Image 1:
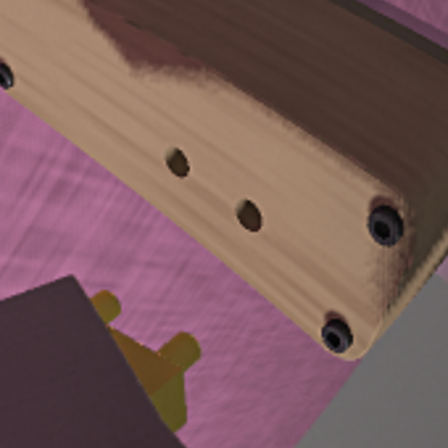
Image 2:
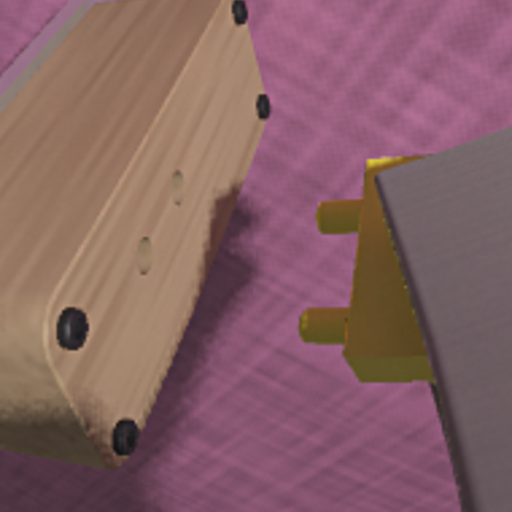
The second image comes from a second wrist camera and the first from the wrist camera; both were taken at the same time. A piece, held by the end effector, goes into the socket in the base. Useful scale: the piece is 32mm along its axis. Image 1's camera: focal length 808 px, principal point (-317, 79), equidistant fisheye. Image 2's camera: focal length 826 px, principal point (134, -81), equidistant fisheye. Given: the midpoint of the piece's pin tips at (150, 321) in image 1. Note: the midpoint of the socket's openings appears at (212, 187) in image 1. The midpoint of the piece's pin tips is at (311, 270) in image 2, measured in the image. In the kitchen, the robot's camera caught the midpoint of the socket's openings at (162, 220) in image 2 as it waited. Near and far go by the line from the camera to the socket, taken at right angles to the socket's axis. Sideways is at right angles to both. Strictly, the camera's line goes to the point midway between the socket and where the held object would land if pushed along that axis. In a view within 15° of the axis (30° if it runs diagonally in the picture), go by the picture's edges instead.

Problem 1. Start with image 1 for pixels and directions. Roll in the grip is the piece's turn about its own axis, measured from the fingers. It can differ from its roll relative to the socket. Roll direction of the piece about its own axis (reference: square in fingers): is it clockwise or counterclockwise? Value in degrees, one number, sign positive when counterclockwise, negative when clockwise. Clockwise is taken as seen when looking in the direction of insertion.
10
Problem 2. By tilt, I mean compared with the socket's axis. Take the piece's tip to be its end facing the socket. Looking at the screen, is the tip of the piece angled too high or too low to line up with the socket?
Too high
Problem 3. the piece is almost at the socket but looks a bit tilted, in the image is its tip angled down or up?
its tip is angled up.
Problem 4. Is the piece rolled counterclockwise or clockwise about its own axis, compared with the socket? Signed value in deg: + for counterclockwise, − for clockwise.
19
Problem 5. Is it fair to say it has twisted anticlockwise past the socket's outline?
Yes
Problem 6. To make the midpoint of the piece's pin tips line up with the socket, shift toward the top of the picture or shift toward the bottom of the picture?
Up
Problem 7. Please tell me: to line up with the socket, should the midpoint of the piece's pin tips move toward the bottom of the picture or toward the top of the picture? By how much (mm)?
10.6 mm up
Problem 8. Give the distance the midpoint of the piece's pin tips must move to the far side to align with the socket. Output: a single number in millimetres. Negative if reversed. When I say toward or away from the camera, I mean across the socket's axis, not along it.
4.7
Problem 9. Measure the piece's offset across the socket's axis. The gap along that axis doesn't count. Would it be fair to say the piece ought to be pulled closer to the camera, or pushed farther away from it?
pushed
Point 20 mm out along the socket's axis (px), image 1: (126, 250)
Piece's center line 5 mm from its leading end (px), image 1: (125, 341)
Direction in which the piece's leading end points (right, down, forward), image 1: [0.88, -0.44, 0.16]
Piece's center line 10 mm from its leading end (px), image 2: (385, 268)
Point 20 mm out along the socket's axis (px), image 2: (288, 219)
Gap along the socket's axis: 25.7 mm
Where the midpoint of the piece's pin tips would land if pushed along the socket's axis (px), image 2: (135, 267)
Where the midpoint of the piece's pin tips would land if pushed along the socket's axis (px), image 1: (263, 230)
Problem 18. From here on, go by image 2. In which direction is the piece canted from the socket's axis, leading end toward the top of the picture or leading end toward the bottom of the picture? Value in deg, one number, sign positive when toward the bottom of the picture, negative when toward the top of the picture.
0
